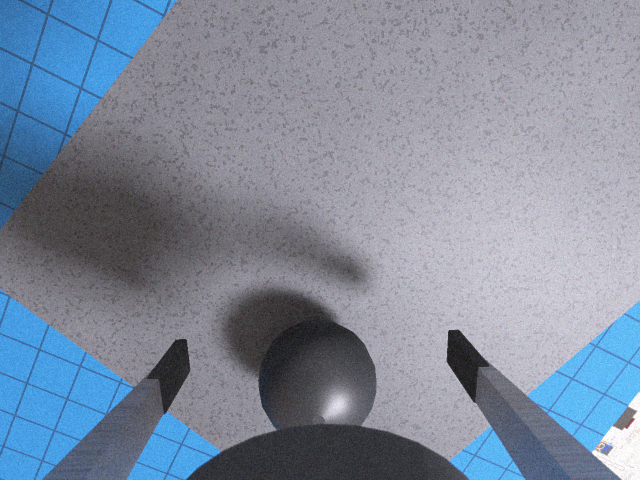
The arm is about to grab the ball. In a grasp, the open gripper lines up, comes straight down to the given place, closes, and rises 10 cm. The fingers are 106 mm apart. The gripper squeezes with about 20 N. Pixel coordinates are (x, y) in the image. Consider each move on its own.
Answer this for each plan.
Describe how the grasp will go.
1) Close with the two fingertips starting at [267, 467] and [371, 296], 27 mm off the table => It's held firmly, and lifts cleanly.
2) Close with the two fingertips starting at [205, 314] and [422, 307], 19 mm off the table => It slips out as the fingers close.
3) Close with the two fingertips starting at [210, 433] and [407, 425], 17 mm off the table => The fingers miss it, and close on air.
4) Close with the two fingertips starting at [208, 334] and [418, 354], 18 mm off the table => It's held firmly, and lifts cleanly.
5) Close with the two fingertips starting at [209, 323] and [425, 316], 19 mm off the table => A finger catches its edge, and pushes it aside.
